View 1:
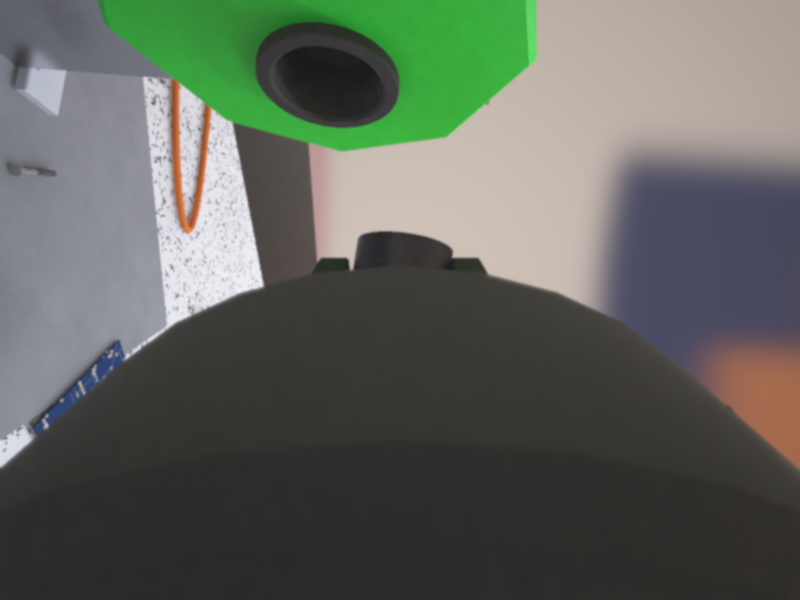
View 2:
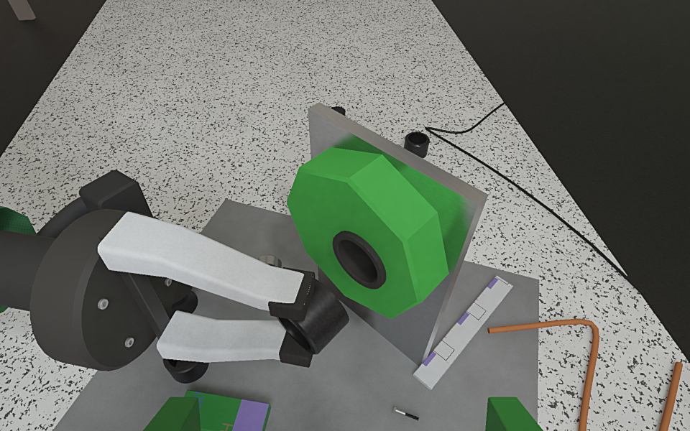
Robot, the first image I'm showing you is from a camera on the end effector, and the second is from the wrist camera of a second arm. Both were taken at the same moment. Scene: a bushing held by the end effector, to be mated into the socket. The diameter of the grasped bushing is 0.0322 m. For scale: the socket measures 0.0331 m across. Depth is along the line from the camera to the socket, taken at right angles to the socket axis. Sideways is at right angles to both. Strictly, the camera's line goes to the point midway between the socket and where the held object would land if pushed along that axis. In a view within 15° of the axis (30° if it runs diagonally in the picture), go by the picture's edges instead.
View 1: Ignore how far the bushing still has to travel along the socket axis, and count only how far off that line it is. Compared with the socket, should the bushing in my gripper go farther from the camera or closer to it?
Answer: It should go closer to the camera.

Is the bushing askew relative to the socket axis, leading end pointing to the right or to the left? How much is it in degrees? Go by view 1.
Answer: 5 degrees right

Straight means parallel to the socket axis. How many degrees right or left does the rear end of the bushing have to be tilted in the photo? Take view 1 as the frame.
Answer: 5° right.
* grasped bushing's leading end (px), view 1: (405, 247)
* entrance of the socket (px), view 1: (329, 89)
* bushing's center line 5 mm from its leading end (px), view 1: (403, 261)
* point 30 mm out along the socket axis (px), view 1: (321, 181)
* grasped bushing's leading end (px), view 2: (326, 299)
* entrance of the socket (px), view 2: (356, 262)
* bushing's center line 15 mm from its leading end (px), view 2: (304, 320)
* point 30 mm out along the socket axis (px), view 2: (322, 291)
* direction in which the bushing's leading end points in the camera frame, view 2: [0.68, -0.59, 0.43]
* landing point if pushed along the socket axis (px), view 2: (380, 251)
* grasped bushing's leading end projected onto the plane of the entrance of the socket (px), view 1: (410, 127)

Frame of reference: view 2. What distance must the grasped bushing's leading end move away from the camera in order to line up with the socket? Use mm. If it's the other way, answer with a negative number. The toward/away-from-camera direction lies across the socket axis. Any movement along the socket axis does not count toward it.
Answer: 31.4
